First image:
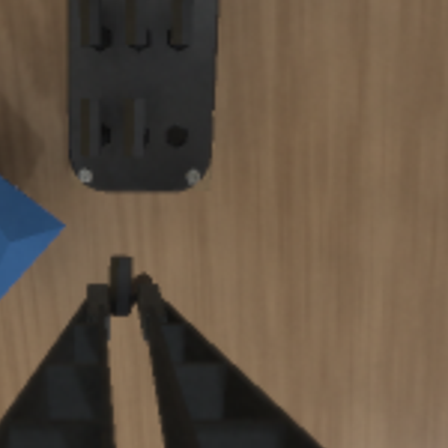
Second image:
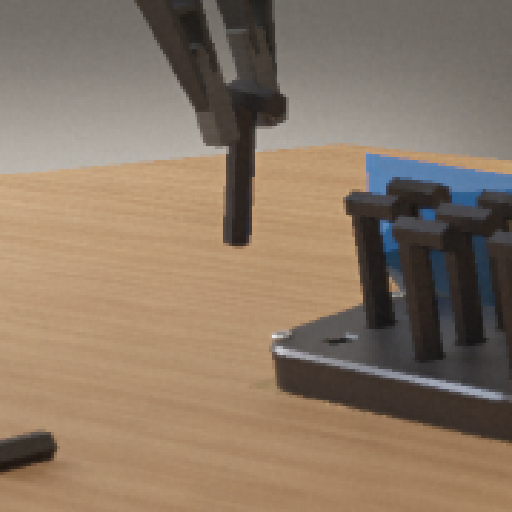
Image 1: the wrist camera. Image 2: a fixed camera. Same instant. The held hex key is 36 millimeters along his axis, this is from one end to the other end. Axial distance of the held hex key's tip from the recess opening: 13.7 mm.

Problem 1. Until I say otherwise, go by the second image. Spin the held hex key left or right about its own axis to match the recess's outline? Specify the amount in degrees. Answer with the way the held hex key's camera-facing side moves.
Hard to tell from this view: somewhere between 12° left and 22° right. A closer look or another angle would help.

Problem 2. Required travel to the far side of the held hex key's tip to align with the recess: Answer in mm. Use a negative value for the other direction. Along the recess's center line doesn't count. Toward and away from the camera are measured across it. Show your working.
Tip at [236, 244], recess at [340, 339]
Gap along the axis ≈ 13.7 mm
Pushed straight in, it lands at [246, 304]
Its miss has a component of 47.5 px to the far side
Scale that way ≈ 1.23 px/mm
Offset = 47.5 / 1.23 = 38.6 mm
=> -38.6

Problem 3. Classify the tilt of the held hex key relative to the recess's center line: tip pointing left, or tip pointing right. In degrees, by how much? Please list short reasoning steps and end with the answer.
Tip at [236, 244]
30 mm back along its center line: [243, 109]
If it were straight, that would be at [213, 109]
The difference has a component of 29.1 px right
At about 4.73 px/mm, that's 29.1 / 4.73 = 6.2 mm
Its back end leans asin(6.2 / 30) = 12° that way, so its tip points left
=> 12° left
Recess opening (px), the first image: [176, 136]
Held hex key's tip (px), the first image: [143, 282]
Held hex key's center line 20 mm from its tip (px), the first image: [130, 293]
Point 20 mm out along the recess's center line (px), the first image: [177, 142]
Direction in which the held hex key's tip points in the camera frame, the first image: [0.26, -0.14, 0.96]
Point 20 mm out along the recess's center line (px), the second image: [325, 246]
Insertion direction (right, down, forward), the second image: [0.08, 0.93, 0.36]
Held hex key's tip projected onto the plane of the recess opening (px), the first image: [145, 269]
